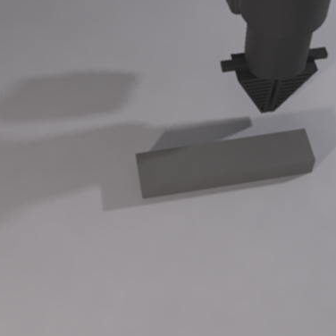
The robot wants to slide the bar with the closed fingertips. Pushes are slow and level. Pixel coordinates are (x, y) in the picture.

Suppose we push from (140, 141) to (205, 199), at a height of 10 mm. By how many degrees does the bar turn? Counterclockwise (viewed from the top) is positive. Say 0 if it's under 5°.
40
